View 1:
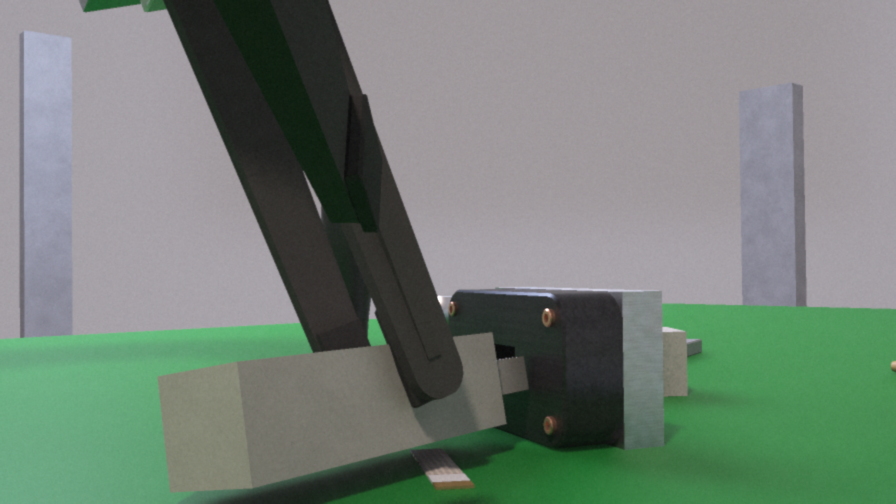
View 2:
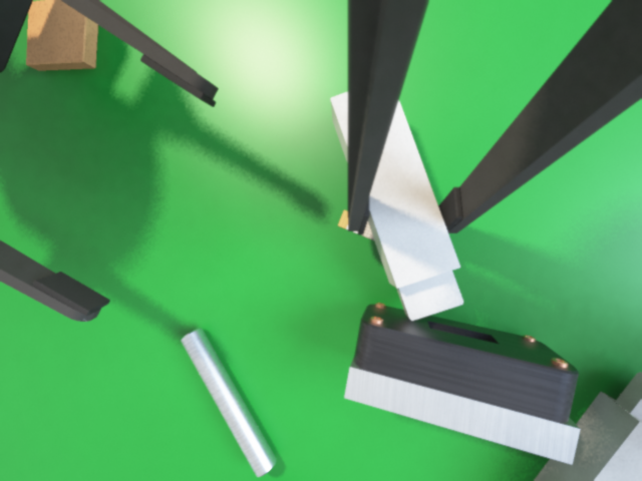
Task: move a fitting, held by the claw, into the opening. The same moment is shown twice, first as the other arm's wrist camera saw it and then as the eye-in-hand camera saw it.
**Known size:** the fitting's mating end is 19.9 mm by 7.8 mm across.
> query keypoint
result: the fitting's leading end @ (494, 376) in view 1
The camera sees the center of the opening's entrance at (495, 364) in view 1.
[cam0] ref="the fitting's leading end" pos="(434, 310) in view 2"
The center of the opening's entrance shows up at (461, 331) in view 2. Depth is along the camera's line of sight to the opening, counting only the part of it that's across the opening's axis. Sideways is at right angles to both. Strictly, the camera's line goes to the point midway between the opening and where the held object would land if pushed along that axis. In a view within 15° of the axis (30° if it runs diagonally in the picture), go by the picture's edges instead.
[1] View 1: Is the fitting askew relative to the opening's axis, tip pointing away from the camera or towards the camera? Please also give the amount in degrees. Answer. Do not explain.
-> 29.0° away
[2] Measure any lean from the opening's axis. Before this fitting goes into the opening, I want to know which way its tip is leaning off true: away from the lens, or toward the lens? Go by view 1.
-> Away from the lens
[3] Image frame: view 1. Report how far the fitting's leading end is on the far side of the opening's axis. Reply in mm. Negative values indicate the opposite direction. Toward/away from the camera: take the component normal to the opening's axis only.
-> -9.7
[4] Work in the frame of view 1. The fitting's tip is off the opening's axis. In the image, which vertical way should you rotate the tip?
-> Down
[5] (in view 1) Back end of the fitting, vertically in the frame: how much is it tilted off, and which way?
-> 3.8°, down
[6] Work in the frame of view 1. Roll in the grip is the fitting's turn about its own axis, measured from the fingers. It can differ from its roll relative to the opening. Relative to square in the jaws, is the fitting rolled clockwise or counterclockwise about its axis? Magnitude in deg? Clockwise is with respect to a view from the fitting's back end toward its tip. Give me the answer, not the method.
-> 3.0° clockwise
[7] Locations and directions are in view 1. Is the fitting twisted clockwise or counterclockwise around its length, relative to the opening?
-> counterclockwise
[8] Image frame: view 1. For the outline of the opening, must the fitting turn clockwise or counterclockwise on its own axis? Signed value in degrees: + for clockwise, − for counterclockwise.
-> 9.7
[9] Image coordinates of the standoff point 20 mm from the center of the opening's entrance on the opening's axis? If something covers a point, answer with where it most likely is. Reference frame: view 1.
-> (421, 368)
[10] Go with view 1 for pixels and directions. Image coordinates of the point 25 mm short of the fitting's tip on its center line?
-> (428, 388)
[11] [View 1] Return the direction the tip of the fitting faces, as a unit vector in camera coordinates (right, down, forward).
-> [0.62, 0.00, 0.79]
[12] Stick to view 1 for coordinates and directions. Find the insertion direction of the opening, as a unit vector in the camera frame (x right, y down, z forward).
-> [0.92, 0.00, 0.38]
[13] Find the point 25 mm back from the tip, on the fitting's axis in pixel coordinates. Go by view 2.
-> (411, 247)
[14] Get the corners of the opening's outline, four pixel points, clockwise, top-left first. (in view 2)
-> (427, 320), (491, 335), (499, 344), (429, 328)
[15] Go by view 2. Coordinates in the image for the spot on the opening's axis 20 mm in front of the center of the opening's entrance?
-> (471, 277)
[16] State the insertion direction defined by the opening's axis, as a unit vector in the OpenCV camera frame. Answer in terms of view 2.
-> [-0.17, 0.98, 0.05]
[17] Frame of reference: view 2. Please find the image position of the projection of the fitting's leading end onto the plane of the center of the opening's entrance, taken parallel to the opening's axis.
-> (432, 323)
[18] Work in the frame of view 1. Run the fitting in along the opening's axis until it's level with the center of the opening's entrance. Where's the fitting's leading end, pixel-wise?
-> (512, 375)
